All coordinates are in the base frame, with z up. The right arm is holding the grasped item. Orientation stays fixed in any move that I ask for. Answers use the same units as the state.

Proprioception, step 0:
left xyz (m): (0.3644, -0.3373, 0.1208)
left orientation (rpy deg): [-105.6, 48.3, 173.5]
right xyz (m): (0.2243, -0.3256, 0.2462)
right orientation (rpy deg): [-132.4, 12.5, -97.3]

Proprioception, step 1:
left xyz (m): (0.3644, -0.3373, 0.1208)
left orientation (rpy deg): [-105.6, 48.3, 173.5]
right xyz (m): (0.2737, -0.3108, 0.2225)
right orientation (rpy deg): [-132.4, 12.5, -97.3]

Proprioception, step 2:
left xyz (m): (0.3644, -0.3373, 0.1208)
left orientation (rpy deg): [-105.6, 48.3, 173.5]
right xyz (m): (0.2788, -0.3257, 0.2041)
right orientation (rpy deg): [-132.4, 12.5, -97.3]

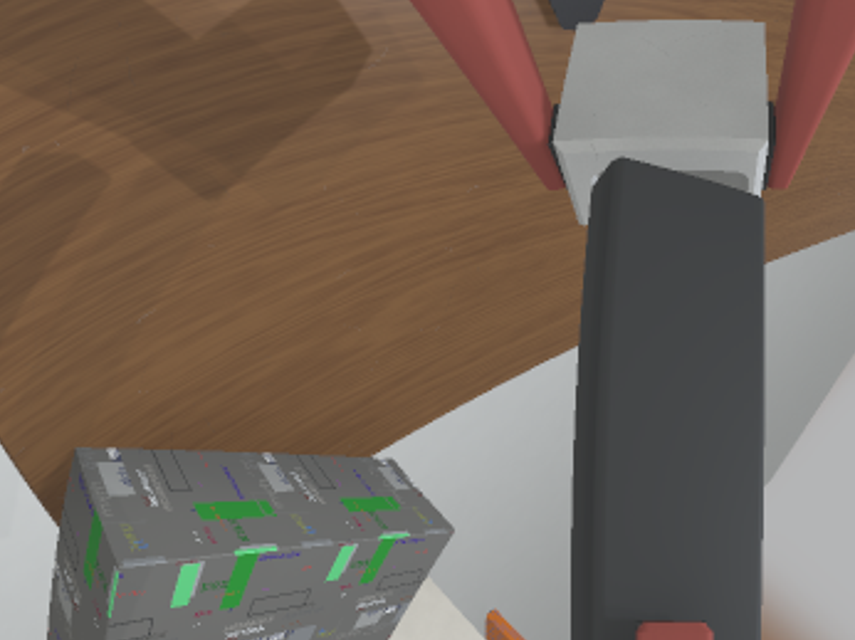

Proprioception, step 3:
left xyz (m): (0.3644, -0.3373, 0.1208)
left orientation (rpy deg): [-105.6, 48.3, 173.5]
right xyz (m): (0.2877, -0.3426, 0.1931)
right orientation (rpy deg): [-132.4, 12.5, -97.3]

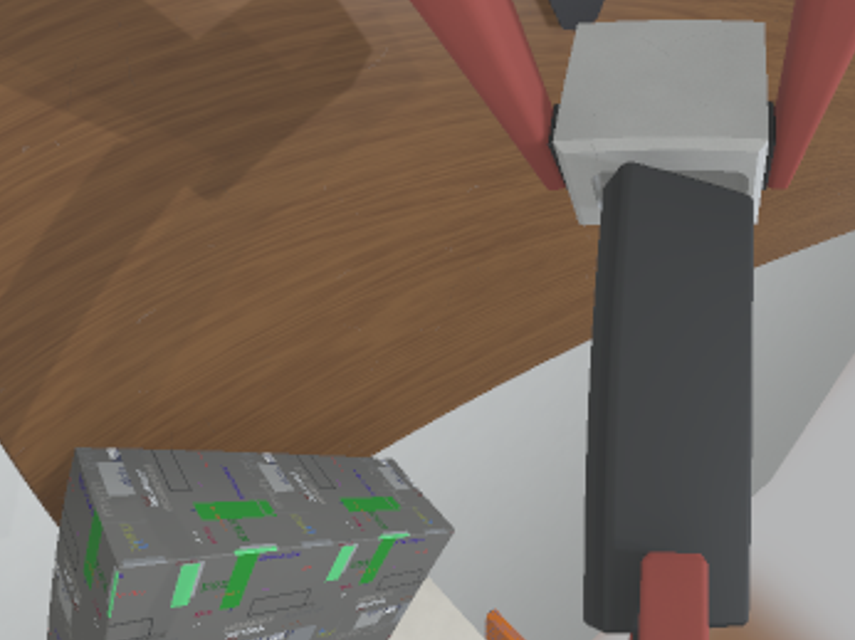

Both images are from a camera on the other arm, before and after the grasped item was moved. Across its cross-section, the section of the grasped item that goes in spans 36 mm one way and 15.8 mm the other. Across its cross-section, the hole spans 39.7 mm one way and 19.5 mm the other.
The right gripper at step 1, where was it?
(0.2737, -0.3108, 0.2225)
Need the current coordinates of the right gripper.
(0.2877, -0.3426, 0.1931)
